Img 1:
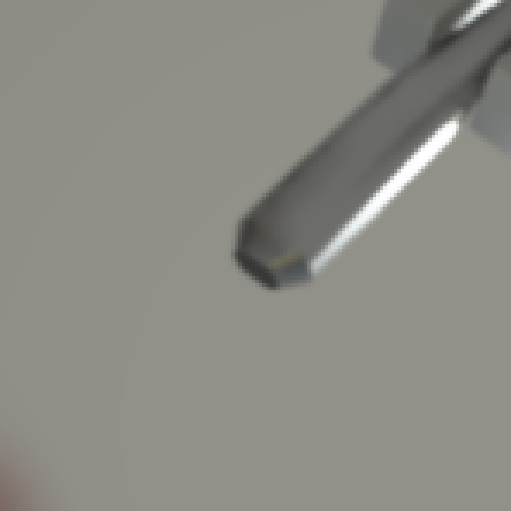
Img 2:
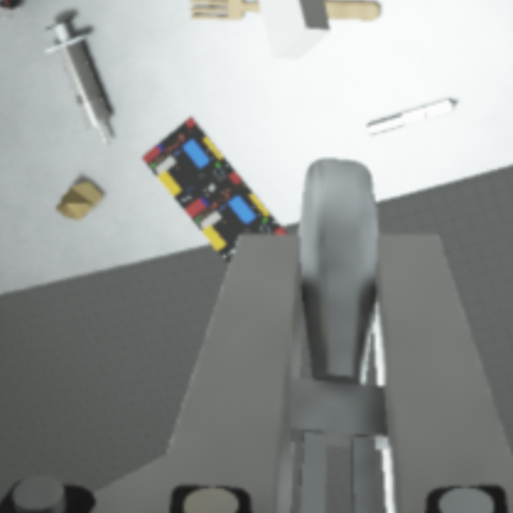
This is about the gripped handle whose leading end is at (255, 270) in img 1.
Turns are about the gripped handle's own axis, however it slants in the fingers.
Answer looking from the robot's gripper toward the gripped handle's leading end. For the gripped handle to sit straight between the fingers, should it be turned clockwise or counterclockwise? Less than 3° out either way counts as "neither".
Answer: Counterclockwise

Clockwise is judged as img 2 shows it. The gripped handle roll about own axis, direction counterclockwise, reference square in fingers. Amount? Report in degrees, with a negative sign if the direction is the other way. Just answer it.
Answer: -6
